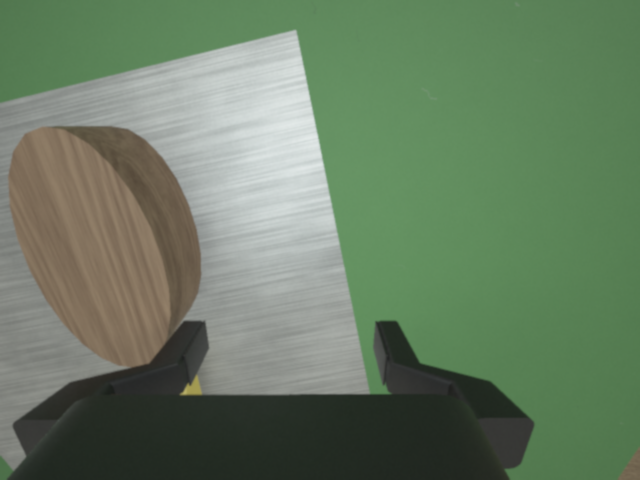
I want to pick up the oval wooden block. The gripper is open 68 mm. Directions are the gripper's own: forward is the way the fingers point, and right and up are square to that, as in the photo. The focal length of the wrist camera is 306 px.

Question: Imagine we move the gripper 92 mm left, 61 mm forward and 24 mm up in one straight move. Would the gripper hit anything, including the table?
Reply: Yes

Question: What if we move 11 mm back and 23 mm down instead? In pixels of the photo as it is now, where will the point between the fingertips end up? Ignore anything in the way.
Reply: (290, 399)

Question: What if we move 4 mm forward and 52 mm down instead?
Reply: (294, 418)
